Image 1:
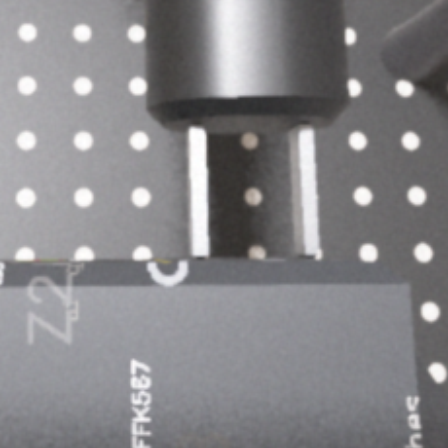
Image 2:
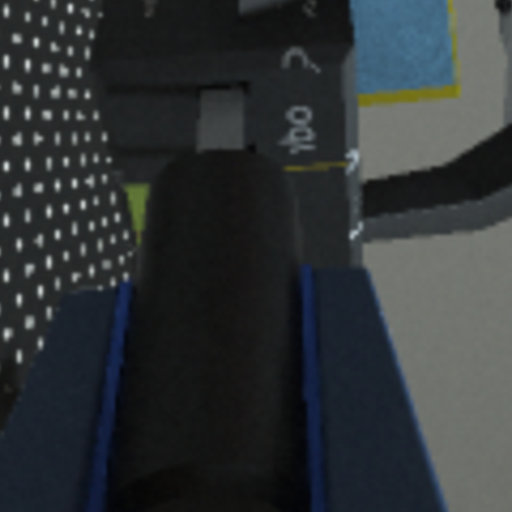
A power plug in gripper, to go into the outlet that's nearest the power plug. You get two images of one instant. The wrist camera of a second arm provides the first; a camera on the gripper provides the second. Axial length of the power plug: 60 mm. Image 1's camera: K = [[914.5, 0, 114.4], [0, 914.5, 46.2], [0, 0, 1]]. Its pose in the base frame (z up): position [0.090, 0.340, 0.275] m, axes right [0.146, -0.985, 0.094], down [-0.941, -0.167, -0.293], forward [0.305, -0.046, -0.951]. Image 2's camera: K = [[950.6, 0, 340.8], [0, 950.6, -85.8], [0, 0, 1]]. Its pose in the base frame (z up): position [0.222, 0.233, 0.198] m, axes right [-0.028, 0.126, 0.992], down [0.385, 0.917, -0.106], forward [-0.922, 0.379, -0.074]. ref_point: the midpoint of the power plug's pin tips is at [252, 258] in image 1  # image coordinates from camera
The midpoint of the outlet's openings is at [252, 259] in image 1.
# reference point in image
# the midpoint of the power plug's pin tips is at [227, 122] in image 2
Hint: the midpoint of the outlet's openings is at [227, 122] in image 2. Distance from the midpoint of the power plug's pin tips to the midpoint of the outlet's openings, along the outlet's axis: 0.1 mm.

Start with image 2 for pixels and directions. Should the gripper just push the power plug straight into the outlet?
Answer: Yes. It's lined up and straight, so slide it straight in.
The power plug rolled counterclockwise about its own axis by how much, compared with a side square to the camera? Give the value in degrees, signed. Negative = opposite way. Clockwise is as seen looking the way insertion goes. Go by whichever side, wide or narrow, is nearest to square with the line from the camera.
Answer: 7.2
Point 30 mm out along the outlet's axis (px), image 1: [243, 11]
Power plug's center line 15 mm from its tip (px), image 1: [247, 130]
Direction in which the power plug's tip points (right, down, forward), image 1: [0.01, 0.98, -0.21]
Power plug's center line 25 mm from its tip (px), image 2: [222, 258]
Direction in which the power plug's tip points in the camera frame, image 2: [-0.07, -0.52, 0.85]
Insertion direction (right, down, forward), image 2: [-0.07, -0.52, 0.85]
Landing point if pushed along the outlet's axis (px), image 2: [227, 122]
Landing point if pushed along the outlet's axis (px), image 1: [252, 259]
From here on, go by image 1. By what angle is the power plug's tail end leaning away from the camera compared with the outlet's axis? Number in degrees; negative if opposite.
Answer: 0.0
